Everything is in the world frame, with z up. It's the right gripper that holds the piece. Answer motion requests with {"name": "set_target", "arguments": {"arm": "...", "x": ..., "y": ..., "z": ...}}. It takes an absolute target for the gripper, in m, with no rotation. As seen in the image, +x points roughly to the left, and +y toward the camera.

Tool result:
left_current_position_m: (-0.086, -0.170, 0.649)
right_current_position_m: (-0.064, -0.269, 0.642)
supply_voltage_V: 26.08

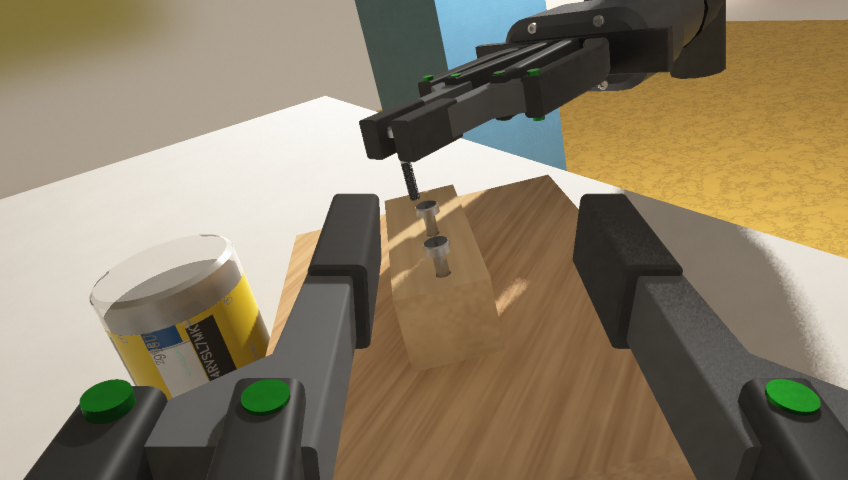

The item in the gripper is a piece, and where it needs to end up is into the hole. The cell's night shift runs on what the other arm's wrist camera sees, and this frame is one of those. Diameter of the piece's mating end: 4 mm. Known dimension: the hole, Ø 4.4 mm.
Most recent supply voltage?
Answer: 26.08 V

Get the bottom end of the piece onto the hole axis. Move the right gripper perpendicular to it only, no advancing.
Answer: {"name": "set_target", "arguments": {"arm": "right", "x": -0.067, "y": -0.272, "z": 0.642}}

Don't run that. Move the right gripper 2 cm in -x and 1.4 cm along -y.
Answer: {"name": "set_target", "arguments": {"arm": "right", "x": -0.084, "y": -0.283, "z": 0.642}}
